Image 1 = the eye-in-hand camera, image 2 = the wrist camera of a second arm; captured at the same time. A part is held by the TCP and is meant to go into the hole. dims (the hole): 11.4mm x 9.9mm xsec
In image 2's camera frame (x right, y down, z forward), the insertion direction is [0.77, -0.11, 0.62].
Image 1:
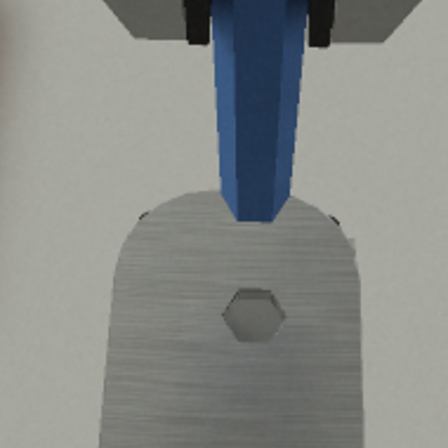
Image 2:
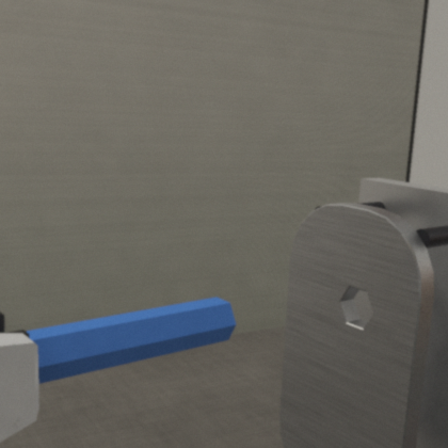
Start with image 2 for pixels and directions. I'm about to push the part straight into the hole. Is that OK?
No. Shift the part 4 mm down in the image and 1 mm farther from the camera. Then slide it straight in.
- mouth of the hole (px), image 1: [254, 315]
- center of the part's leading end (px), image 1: [255, 194]
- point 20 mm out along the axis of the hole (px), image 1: [256, 279]
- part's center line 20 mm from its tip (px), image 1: [256, 126]
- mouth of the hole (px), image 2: [355, 307]
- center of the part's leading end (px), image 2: [222, 318]
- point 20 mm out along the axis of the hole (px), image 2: [300, 320]
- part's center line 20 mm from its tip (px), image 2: [143, 334]
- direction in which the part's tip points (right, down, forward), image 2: [0.77, -0.11, 0.62]
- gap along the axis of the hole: 44 mm
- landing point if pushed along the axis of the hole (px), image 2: [356, 291]
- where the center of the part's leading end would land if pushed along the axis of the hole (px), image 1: [253, 293]
